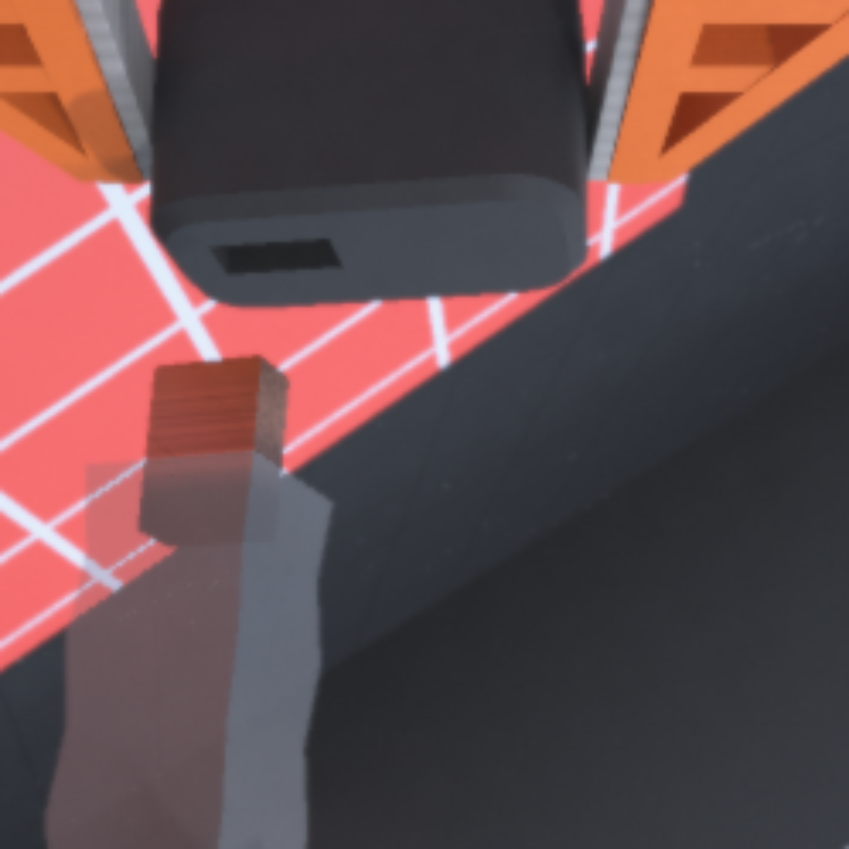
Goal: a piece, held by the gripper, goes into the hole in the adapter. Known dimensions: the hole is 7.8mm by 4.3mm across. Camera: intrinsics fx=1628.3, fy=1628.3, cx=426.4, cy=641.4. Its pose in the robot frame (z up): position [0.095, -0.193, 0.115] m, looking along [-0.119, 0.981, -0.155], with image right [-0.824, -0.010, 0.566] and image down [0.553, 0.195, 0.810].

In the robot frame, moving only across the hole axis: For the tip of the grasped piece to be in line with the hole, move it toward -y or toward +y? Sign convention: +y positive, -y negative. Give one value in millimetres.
10.7
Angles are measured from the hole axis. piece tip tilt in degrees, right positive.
3
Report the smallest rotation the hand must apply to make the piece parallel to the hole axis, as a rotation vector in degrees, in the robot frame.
[-1, -3, 1]
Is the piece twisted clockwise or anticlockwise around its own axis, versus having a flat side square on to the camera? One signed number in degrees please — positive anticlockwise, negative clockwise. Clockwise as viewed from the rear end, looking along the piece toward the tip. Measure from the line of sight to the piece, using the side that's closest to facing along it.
32
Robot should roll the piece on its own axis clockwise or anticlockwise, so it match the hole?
clockwise
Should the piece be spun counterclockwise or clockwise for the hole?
Clockwise
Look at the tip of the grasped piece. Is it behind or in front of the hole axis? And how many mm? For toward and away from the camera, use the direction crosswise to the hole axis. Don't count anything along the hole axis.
in front, 10.4 mm
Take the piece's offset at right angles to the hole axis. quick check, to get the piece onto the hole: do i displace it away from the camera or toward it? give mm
away from the camera, 10.4 mm
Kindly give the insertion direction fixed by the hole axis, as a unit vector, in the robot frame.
[-0.57, 0.00, -0.82]
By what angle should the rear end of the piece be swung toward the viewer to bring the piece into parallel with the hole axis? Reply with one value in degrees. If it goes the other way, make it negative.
-1
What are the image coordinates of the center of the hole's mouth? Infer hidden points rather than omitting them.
(276, 257)
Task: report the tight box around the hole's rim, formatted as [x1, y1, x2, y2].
[208, 238, 343, 274]
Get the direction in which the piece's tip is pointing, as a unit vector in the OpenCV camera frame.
[0.06, -0.98, 0.21]
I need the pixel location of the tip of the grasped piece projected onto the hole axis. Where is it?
(272, 432)
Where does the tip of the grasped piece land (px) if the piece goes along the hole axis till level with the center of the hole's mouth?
(228, 177)
